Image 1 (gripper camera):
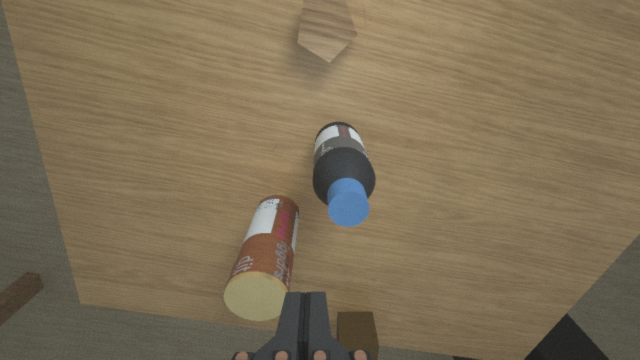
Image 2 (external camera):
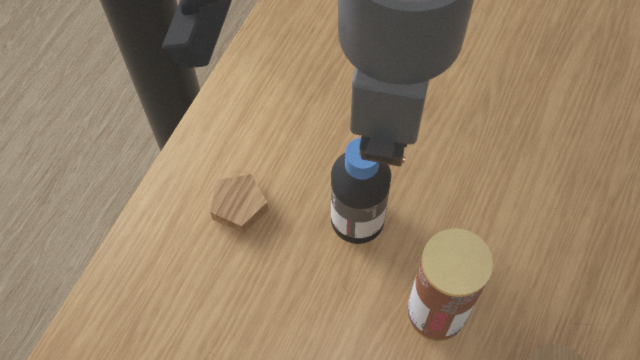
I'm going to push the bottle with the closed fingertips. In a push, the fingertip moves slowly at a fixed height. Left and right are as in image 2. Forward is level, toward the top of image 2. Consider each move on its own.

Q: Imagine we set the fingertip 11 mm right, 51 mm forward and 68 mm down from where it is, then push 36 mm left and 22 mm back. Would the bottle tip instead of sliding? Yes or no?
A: Yes

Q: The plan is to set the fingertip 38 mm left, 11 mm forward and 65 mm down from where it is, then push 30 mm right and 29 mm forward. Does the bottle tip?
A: Yes
